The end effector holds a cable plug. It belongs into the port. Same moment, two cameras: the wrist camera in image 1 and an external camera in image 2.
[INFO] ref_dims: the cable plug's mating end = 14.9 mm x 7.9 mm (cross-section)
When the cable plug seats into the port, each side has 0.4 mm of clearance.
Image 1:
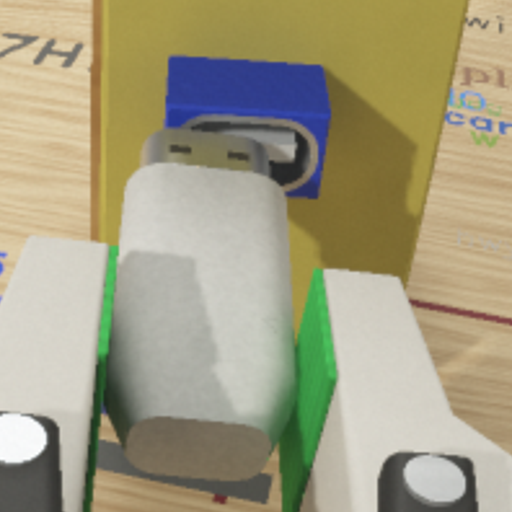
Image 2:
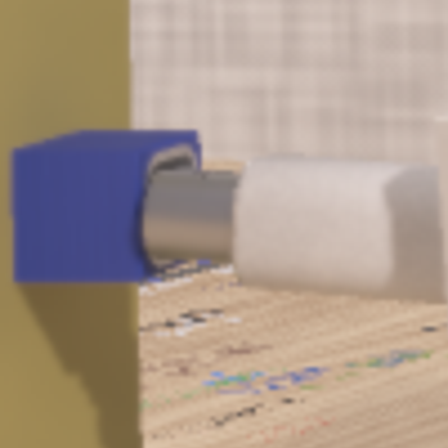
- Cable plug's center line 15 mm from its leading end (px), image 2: (325, 225)
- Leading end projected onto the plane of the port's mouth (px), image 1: (205, 153)
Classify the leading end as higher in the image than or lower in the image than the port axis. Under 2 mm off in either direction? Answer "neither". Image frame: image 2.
neither
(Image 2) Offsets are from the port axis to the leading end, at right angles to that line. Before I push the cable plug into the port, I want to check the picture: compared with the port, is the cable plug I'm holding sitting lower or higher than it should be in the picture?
lower
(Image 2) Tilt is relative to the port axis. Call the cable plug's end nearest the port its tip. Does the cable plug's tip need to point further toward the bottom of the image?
Yes
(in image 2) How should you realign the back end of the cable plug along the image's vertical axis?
Tilt it up
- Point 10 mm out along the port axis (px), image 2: (276, 205)
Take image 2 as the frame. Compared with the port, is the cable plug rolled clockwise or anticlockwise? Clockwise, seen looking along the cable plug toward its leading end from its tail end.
Clockwise
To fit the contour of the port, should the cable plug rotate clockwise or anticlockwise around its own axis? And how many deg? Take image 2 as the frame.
4.0° anticlockwise
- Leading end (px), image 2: (167, 212)
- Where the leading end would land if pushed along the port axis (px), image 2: (156, 212)
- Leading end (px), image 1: (205, 158)
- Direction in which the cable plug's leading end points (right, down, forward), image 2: [-0.95, -0.08, 0.29]
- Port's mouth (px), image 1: (244, 154)
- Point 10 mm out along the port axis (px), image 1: (246, 204)
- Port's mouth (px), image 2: (172, 205)
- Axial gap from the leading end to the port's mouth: 1.0 mm
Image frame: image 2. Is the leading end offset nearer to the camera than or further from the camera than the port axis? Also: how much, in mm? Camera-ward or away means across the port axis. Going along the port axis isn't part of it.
4.5 mm nearer
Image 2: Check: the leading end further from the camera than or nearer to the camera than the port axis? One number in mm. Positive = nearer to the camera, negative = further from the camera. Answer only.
4.5
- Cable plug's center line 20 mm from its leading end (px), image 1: (202, 276)
